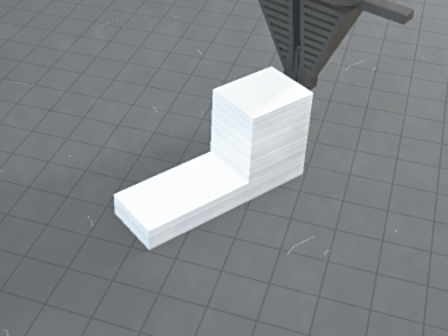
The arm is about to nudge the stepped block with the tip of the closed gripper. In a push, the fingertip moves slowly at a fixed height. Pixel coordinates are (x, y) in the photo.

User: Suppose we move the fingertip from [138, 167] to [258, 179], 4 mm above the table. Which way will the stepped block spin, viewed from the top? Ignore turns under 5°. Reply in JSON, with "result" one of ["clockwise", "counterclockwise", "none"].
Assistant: {"result": "counterclockwise"}
